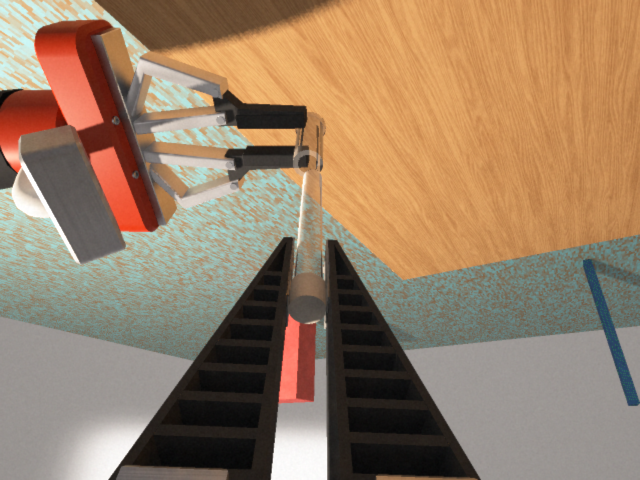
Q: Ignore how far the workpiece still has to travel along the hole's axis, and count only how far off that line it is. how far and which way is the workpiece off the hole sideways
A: 3 mm right

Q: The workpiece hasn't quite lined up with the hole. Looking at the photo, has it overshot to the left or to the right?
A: It has overshot to the right.

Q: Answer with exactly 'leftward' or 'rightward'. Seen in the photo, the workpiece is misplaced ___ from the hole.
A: rightward

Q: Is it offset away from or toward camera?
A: Away

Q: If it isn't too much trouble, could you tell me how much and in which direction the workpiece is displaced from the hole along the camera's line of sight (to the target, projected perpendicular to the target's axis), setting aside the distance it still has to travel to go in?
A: 7 mm away from the camera

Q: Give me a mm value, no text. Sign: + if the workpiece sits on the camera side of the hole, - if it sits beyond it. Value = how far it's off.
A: -7

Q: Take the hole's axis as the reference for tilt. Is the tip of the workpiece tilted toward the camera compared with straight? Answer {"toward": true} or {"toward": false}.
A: {"toward": false}

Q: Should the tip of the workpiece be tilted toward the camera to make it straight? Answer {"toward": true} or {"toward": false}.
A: {"toward": true}

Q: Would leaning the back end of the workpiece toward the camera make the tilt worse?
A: Yes
